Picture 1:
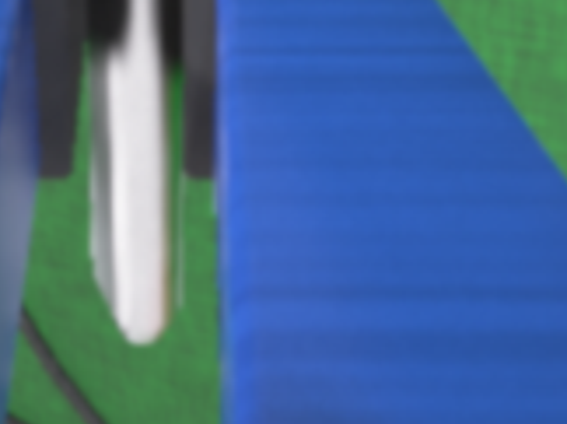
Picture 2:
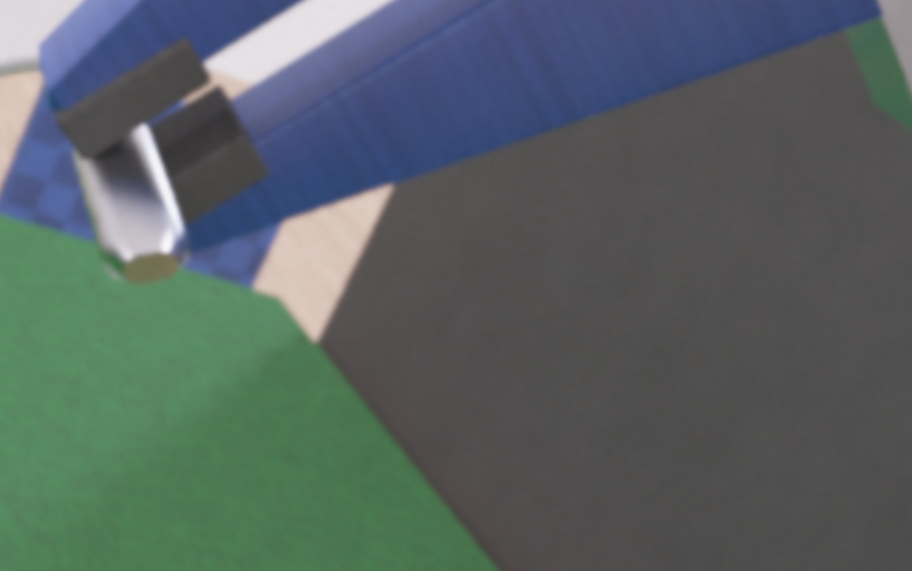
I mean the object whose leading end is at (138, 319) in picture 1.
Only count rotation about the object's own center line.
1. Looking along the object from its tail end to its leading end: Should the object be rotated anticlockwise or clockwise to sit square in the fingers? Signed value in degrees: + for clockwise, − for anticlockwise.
24
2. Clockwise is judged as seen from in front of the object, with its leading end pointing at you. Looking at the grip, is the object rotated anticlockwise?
No
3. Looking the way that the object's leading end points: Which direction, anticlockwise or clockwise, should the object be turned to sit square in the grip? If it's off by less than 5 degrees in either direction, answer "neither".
Clockwise
